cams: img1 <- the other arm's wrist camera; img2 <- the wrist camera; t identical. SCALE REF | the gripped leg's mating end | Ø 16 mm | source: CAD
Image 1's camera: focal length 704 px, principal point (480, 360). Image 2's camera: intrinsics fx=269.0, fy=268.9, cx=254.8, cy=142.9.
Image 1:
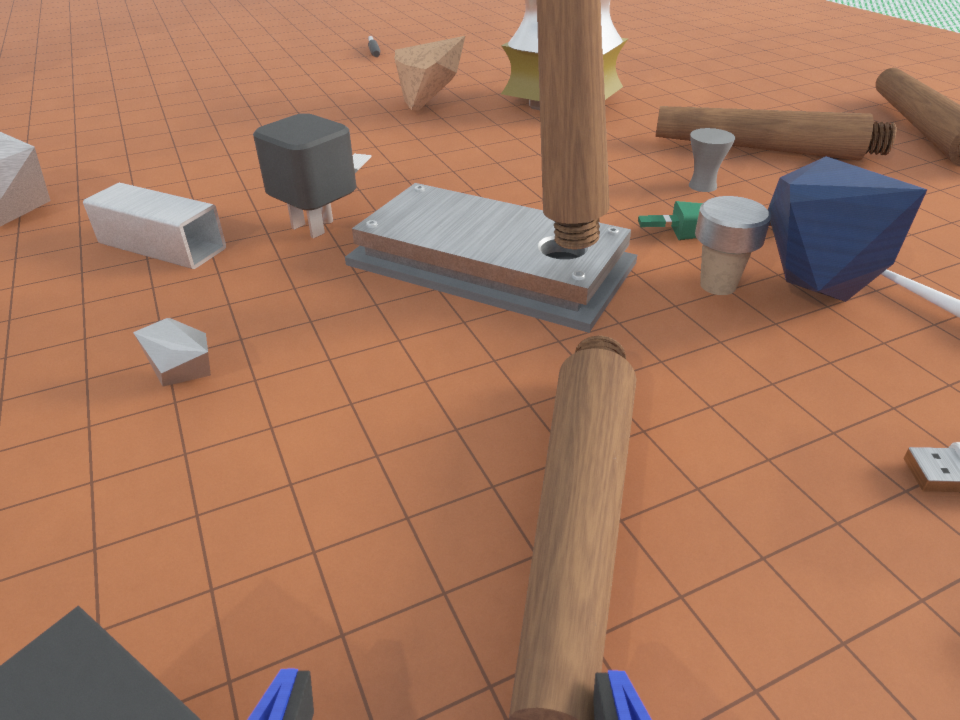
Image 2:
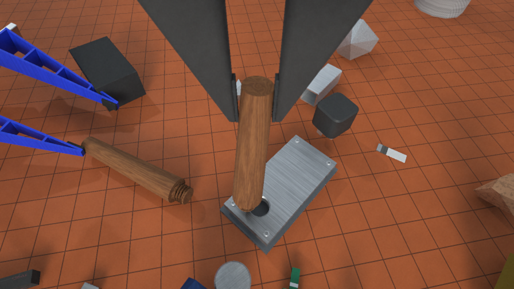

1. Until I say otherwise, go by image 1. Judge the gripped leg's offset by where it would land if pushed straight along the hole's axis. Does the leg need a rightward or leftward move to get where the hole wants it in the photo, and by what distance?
Leftward, 5 mm
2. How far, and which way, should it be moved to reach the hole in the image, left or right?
5 mm left
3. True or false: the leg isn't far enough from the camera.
True
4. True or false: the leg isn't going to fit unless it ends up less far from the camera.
False
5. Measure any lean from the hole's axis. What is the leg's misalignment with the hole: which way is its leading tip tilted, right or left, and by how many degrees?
Right, 6 degrees
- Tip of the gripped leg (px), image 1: (577, 239)
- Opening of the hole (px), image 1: (562, 246)
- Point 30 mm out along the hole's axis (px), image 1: (568, 169)
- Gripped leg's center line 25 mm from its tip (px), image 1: (574, 171)
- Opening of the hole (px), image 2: (259, 206)
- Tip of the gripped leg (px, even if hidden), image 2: (246, 203)
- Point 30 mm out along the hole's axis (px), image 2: (261, 190)
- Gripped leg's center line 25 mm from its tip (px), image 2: (248, 186)
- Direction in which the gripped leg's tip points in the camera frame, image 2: [-0.07, 0.65, 0.76]
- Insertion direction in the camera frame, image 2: [-0.03, 0.57, 0.82]
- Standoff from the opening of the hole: 8 mm
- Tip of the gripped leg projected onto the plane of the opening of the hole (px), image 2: (246, 207)
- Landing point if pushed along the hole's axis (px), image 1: (575, 260)
